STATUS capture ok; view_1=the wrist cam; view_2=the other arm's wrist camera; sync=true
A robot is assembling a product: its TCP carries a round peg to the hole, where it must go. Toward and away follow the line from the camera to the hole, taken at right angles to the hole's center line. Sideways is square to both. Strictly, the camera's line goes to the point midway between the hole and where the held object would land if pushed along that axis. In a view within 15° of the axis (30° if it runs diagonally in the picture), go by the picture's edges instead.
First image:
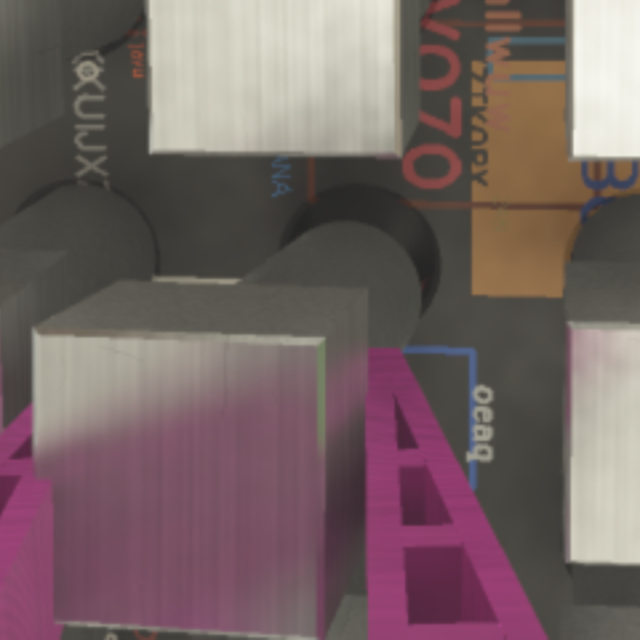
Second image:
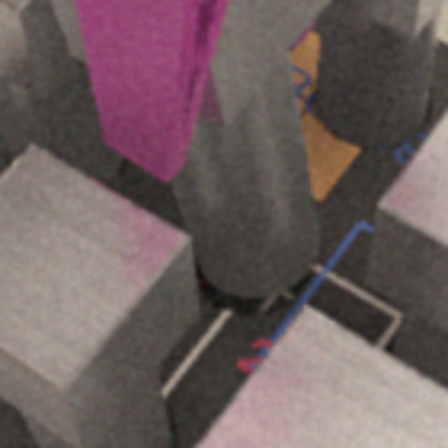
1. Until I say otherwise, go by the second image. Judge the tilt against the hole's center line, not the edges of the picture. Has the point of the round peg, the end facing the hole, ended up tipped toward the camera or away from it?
Toward the camera
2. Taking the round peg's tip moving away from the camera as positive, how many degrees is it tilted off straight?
-2°
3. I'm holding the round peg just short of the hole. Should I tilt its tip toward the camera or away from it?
Away from the camera.
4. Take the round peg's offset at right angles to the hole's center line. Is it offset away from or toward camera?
Toward
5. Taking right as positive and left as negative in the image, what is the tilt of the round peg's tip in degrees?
7°
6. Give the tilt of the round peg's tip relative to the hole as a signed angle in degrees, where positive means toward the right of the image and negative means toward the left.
+7°
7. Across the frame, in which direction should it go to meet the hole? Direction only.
left
